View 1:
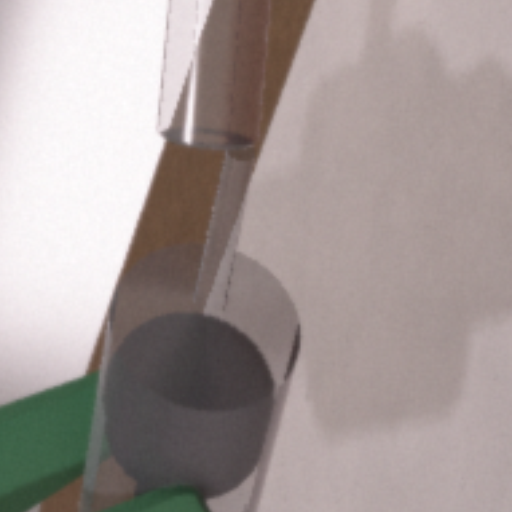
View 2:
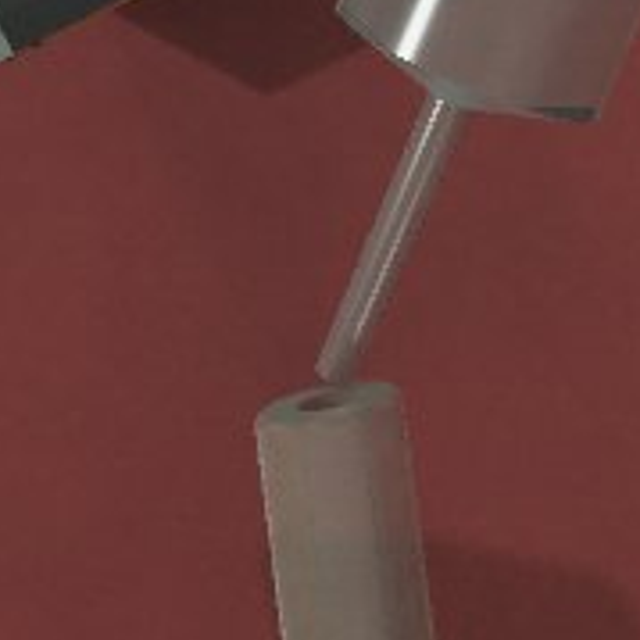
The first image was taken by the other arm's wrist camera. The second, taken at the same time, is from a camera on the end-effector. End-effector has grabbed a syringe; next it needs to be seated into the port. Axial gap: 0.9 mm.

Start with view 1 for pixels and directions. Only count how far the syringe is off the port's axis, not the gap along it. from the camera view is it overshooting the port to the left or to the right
to the right

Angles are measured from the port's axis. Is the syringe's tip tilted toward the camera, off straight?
Yes.

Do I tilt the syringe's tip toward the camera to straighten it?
No.
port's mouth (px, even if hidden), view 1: (207, 138)
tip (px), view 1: (241, 150)
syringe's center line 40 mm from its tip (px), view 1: (186, 413)
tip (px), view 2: (333, 375)
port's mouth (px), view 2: (328, 401)
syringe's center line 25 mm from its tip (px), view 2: (469, 57)
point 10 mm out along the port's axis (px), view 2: (309, 257)
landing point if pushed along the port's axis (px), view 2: (335, 387)
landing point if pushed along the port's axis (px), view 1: (241, 141)

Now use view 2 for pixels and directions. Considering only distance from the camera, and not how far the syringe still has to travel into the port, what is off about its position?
It is too far from the camera

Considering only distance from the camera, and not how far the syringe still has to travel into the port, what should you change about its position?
Move it closer to the camera

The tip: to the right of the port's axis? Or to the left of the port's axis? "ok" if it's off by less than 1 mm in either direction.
ok

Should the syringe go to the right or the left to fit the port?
It should go to the left.
